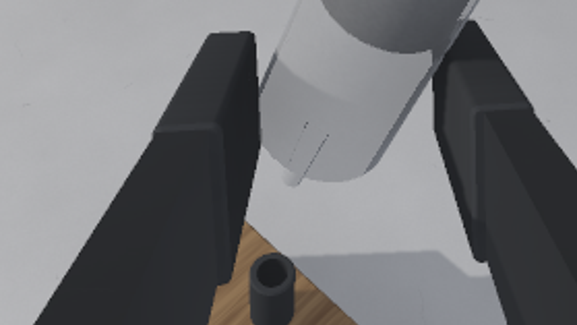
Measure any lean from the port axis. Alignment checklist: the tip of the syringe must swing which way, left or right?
right
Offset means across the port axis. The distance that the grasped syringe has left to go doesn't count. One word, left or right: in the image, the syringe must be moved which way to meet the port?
left
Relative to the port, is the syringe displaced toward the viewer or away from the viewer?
Away from the viewer
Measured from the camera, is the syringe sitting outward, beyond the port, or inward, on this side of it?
Outward
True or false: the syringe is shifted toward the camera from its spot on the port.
False
